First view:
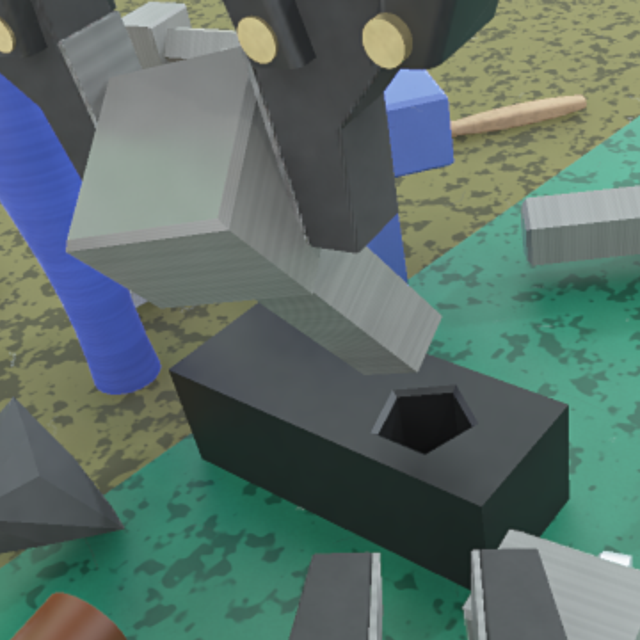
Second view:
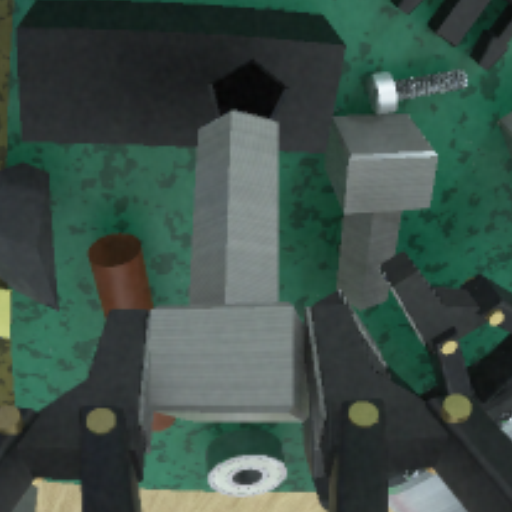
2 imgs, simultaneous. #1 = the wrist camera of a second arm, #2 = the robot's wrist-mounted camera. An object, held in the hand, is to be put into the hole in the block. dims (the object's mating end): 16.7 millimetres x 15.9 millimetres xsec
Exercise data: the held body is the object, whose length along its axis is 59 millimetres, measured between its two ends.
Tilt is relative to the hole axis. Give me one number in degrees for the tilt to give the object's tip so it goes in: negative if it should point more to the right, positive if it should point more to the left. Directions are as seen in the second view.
+13.0°

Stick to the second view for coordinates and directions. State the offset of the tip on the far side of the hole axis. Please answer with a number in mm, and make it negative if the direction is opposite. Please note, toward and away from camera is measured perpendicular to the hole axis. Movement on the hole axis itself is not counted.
-1.6

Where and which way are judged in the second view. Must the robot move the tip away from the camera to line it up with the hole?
Yes

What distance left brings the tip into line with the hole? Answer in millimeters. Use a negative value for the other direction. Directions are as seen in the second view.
-3.1

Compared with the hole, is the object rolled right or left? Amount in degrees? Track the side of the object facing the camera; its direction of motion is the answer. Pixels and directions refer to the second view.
Left, 19.2 degrees

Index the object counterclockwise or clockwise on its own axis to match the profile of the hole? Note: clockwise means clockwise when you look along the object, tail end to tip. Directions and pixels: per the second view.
Clockwise

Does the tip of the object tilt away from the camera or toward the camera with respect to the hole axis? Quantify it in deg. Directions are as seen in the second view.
Toward, 31.5 degrees

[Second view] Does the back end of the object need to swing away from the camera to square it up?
No
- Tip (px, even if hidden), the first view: (399, 337)
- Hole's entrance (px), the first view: (424, 416)
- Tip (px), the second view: (240, 127)
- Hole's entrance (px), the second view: (247, 99)
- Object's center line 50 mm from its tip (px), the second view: (234, 369)
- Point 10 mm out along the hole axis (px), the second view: (252, 117)
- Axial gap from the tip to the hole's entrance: 16.3 mm
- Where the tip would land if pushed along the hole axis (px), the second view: (233, 96)
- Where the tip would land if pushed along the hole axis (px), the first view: (411, 408)

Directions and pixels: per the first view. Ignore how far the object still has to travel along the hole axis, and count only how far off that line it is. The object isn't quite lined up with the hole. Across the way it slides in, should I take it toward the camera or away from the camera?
toward

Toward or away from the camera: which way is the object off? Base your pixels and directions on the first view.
Away from the camera

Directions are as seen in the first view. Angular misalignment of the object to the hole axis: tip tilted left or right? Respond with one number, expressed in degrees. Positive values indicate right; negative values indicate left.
+23.9

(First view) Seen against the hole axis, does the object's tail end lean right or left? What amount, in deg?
Left, 23.9 degrees
